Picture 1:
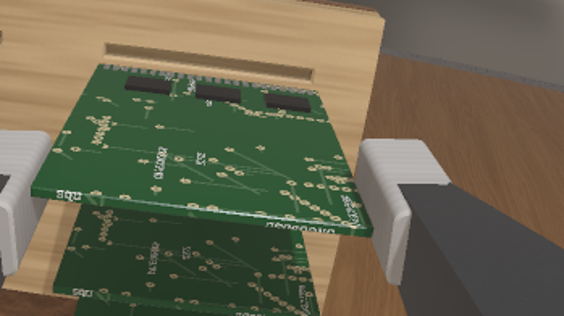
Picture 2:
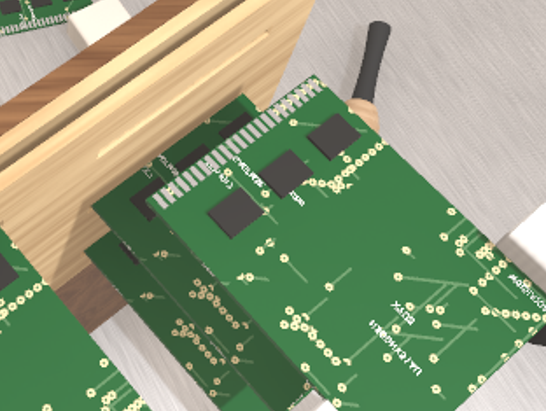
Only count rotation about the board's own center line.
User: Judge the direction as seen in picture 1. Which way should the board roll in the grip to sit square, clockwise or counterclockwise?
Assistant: Counterclockwise
